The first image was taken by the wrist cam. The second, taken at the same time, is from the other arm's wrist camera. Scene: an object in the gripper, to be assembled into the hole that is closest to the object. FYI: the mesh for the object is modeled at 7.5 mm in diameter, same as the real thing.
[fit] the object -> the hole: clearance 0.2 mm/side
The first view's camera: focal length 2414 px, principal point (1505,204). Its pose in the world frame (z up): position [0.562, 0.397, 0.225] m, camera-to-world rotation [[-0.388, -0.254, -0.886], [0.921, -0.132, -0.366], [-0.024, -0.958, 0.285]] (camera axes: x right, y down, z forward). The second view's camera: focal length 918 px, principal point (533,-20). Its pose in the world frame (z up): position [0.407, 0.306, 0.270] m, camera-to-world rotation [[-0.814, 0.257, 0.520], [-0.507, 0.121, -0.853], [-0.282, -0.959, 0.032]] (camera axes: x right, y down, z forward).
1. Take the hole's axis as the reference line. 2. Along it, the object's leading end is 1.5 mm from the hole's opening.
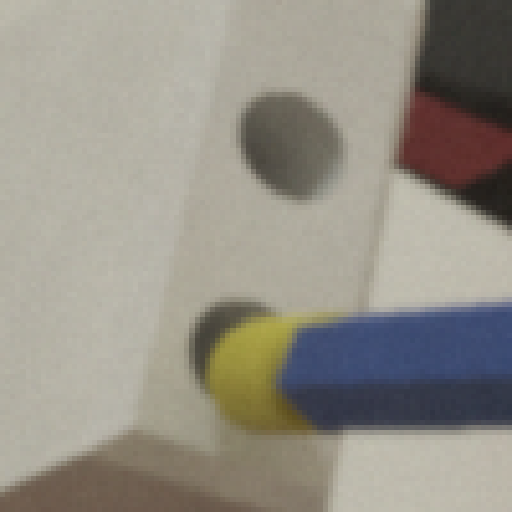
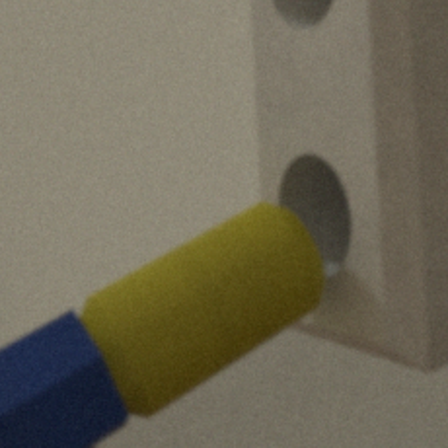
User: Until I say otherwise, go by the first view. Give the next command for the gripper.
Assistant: Swing the object's back end 7.2 degrees toward the top of the picture and 20.3 degrees further from the camera, pivoting on its leading end. Move the object 2 mm toward the top of the picture and 1 mm further from the camera. Then guide it straight in.
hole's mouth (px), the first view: (247,357)
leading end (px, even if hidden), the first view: (265,376)
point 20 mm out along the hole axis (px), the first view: (446,264)
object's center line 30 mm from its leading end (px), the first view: (456,366)
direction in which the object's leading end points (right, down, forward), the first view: [-0.71, 0.07, 0.70]
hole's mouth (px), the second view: (313,215)
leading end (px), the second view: (300,247)
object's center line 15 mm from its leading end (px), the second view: (53,395)
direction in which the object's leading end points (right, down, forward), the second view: [0.72, -0.35, 0.60]
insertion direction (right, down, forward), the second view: [0.66, -0.01, 0.75]
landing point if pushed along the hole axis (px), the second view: (320,241)
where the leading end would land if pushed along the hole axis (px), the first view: (251,383)
